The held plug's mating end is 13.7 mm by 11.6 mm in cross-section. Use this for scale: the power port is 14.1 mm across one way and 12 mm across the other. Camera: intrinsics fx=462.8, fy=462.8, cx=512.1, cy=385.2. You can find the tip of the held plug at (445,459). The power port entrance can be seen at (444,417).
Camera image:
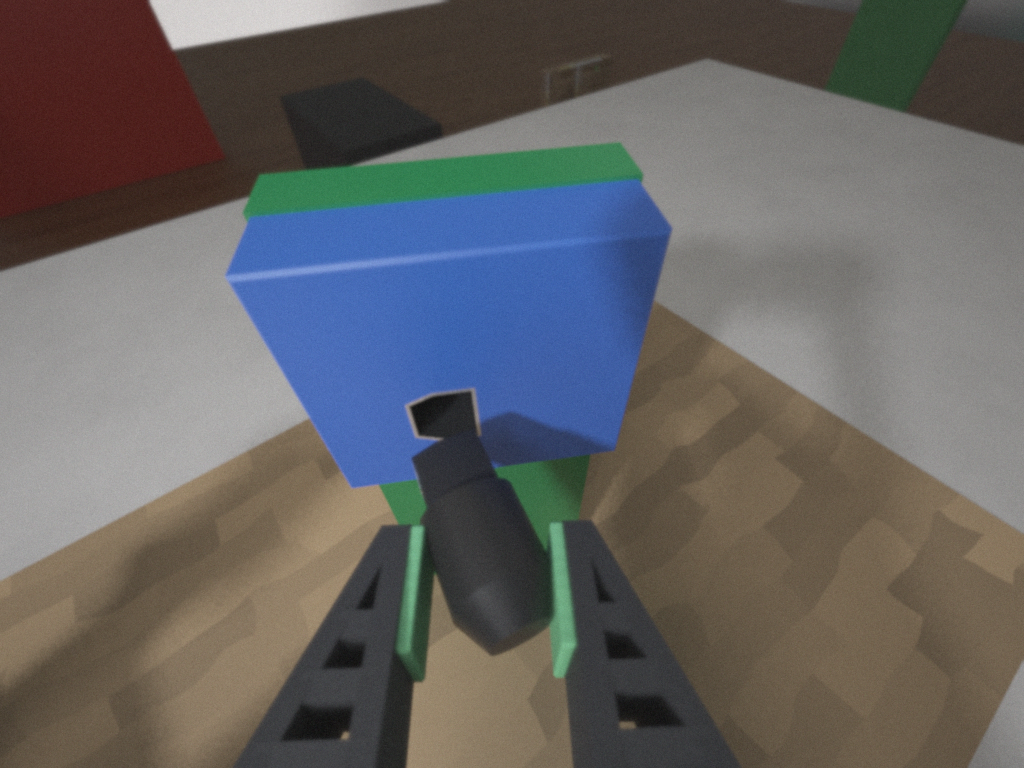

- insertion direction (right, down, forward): [-0.15, -0.75, 0.65]
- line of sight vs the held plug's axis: 60°
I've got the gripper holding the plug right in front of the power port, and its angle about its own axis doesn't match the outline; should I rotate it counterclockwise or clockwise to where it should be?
Rotate it 3° counterclockwise.
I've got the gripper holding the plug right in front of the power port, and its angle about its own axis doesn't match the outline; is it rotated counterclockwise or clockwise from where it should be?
It's rotated 3° clockwise from where it should be.
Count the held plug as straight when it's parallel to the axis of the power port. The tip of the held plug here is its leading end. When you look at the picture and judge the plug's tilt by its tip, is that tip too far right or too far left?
The tip is too far left.
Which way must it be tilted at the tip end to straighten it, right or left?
right
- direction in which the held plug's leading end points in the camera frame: [-0.42, -0.71, 0.56]
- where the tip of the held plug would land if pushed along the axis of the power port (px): (442,415)
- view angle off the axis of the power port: 52°
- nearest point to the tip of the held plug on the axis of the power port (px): (447,461)
